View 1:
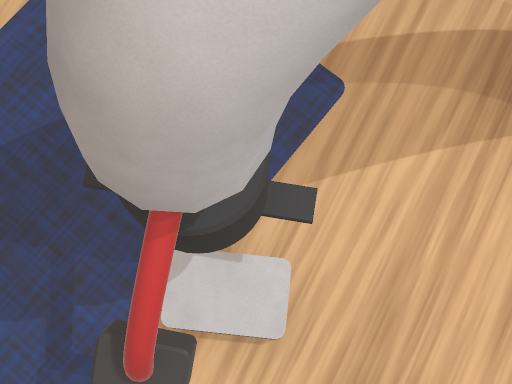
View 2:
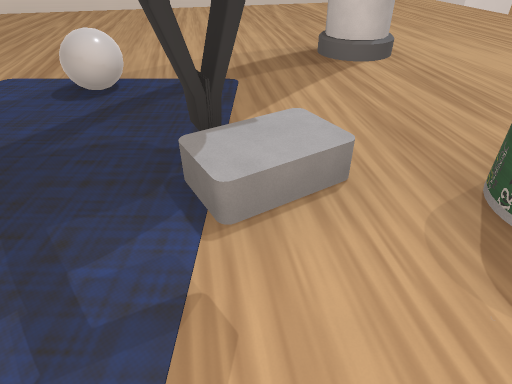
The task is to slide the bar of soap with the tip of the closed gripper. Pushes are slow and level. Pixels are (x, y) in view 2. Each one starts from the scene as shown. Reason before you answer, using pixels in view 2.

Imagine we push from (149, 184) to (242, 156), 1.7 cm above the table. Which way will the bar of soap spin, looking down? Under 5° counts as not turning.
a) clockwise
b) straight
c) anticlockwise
Center of mass: (266, 157)
The line of the push goes through the center of mass.
That leaves almost no lever to turn it.
Answer: b

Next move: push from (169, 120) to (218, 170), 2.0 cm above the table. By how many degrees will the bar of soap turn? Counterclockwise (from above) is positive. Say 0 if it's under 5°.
Center of mass: (266, 157)
Looking along the push, its line passes 3.3 cm right of the center of mass.
Pushing on the right turns it counterclockwise.
Answer: 42

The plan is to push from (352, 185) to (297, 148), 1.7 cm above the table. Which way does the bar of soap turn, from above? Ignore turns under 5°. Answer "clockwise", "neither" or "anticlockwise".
Center of mass: (266, 157)
Looking along the push, its line passes 1.5 cm right of the center of mass.
Pushing on the right turns it counterclockwise.
Answer: anticlockwise

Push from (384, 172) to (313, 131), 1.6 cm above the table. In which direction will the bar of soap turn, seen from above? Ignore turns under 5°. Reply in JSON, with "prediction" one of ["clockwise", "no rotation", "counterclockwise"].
Center of mass: (266, 157)
Looking along the push, its line passes 3.8 cm right of the center of mass.
Pushing on the right turns it counterclockwise.
Answer: {"prediction": "counterclockwise"}

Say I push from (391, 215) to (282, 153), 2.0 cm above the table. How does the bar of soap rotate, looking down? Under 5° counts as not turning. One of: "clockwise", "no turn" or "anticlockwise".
Center of mass: (266, 157)
The line of the push goes through the center of mass.
That leaves almost no lever to turn it.
Answer: no turn

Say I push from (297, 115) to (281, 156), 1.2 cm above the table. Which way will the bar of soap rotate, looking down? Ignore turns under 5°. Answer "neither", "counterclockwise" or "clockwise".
Center of mass: (266, 157)
Looking along the push, its line passes 0.7 cm left of the center of mass.
Pushing on the left turns it clockwise.
Answer: clockwise
